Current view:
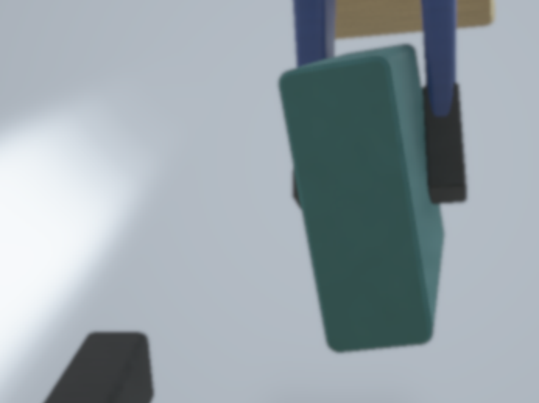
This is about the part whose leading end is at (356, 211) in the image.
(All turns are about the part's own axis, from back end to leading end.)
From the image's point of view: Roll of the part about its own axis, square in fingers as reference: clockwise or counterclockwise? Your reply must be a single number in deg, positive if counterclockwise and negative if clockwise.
+4
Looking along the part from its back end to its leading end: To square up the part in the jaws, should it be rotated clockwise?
No
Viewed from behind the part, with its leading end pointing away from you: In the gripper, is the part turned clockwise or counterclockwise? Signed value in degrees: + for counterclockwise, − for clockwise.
-4
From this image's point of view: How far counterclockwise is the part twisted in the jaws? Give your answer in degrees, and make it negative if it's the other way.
+4
